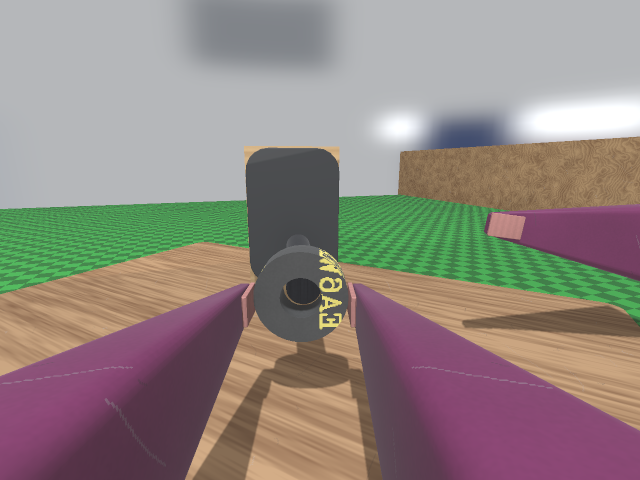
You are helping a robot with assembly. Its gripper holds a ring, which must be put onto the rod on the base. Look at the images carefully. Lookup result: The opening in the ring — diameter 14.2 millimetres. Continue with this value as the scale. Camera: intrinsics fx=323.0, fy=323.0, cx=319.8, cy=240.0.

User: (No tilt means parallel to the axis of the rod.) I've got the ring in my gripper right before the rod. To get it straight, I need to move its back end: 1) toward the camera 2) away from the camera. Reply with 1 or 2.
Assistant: 2
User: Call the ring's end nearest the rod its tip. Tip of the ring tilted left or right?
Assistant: Right
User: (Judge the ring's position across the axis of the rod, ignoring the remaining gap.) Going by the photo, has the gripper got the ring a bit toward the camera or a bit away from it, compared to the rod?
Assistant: A bit toward the camera, 1.1 mm.
